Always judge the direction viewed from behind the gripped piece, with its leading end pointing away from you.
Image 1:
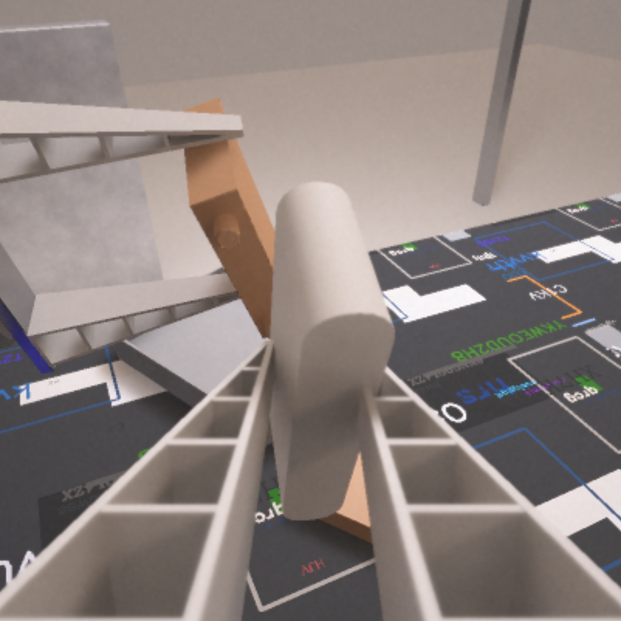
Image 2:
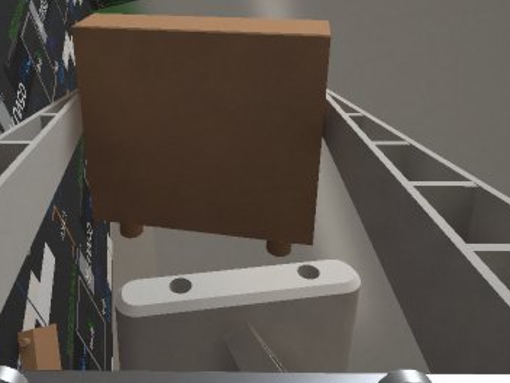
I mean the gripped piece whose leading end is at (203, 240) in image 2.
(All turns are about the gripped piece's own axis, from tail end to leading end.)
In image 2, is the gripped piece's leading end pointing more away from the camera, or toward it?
away
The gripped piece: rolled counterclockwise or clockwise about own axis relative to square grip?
clockwise
